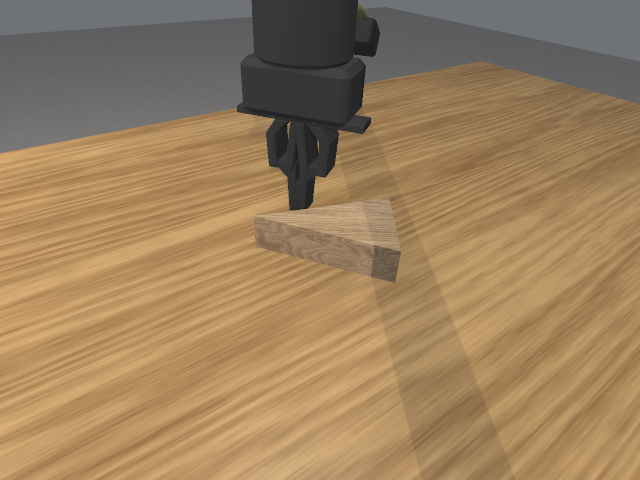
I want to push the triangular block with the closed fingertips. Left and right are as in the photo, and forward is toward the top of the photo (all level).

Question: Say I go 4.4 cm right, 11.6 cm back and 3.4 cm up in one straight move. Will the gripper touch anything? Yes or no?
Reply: Yes
